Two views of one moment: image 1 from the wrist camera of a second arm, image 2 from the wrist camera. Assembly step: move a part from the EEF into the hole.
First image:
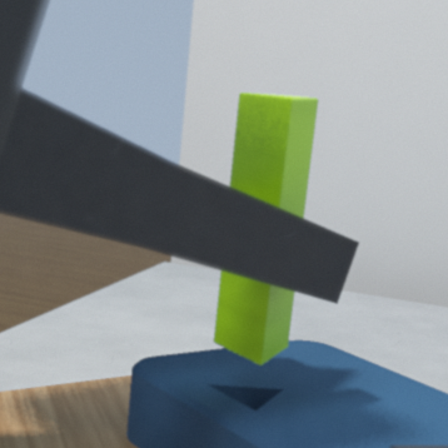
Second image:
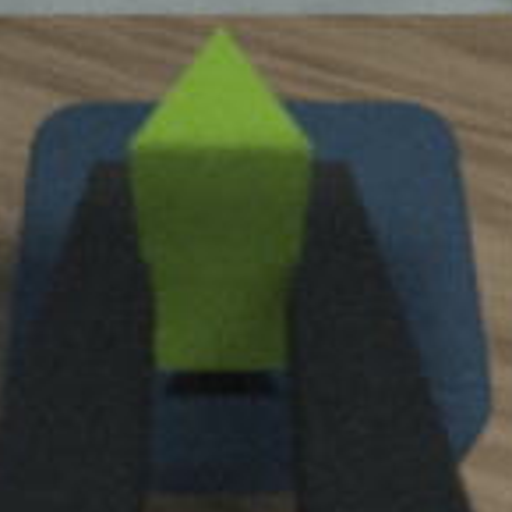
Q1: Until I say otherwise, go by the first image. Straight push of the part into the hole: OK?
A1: Yes. It's lined up and straight, so guide it straight in.

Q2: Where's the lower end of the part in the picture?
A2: (253, 352)

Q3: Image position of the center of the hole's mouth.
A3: (248, 394)

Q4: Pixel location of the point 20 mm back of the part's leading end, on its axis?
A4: (269, 219)

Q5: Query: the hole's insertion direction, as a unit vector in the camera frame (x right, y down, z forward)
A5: [-0.07, 0.97, 0.23]

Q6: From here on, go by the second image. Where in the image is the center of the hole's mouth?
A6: (220, 364)

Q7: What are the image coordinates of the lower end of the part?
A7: (221, 337)

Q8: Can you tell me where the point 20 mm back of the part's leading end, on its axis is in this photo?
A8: (220, 235)

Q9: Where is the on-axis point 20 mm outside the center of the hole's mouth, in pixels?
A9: (219, 275)

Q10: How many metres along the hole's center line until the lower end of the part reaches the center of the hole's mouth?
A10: 0.007 m

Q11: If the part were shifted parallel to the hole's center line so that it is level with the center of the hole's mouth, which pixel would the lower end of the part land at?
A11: (221, 363)

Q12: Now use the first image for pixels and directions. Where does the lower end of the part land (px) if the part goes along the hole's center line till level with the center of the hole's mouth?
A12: (249, 394)
